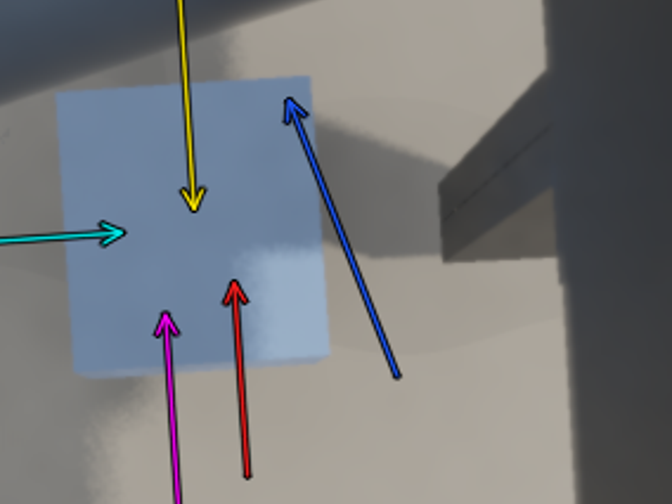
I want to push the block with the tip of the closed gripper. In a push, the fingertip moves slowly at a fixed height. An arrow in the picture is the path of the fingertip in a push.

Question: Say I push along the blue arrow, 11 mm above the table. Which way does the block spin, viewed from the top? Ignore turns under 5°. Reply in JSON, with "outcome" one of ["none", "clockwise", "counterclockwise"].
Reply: {"outcome": "counterclockwise"}
